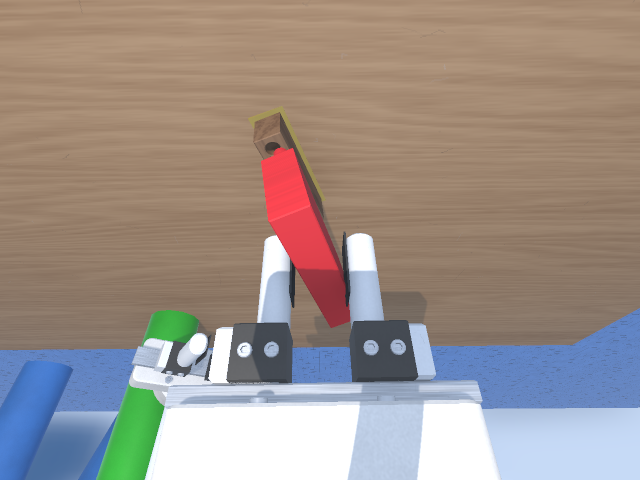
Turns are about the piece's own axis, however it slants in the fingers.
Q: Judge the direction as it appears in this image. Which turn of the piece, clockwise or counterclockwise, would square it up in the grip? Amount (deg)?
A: clockwise, 17 degrees
